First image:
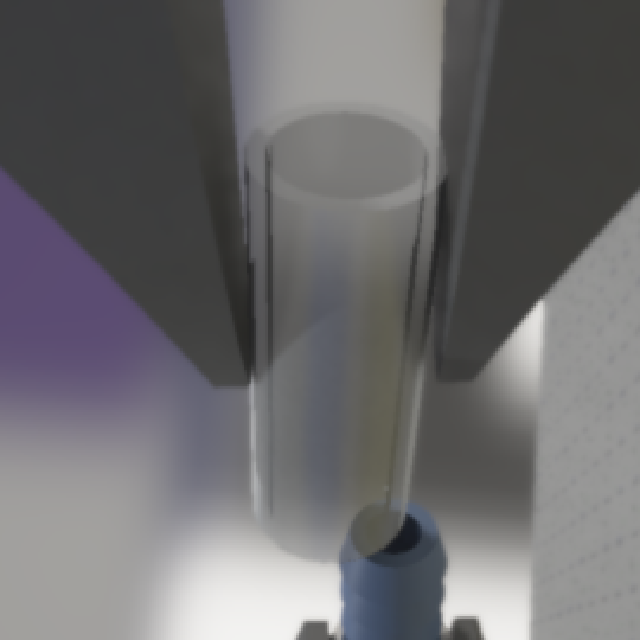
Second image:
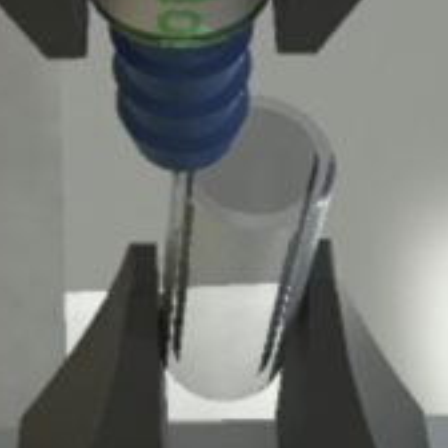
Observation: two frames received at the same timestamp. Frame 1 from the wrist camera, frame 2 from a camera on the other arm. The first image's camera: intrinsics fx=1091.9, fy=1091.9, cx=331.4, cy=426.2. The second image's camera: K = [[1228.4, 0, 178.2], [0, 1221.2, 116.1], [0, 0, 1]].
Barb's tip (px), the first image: (393, 532)
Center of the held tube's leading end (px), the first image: (329, 504)
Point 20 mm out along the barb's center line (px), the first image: (397, 382)
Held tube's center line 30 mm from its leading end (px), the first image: (342, 244)
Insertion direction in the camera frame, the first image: [0.03, 0.70, 0.71]
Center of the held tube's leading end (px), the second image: (254, 158)
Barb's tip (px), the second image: (183, 129)
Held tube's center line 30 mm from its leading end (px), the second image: (227, 310)
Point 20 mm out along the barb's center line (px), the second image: (185, 245)
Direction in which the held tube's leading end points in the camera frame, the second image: [0.04, -0.58, -0.82]
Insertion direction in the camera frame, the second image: [-0.01, -0.58, -0.82]
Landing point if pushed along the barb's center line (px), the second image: (255, 129)
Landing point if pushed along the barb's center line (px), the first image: (330, 534)
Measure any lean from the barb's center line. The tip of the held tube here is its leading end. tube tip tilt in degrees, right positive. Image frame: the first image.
-3
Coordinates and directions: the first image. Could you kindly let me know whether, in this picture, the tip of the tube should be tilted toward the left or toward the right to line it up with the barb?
The tip should be tilted toward the right.
